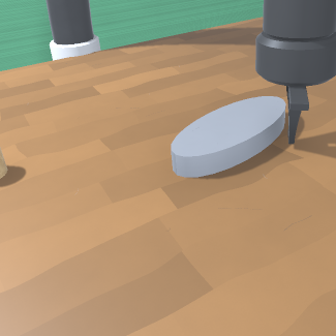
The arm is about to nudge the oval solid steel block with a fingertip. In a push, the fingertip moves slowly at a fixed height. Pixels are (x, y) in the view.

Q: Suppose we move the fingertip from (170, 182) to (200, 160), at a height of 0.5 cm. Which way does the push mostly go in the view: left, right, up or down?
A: right

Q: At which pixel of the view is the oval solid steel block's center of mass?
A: (233, 131)

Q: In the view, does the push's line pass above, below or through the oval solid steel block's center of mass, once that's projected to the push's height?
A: Through it

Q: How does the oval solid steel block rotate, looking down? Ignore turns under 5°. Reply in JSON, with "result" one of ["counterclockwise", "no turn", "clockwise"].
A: {"result": "no turn"}
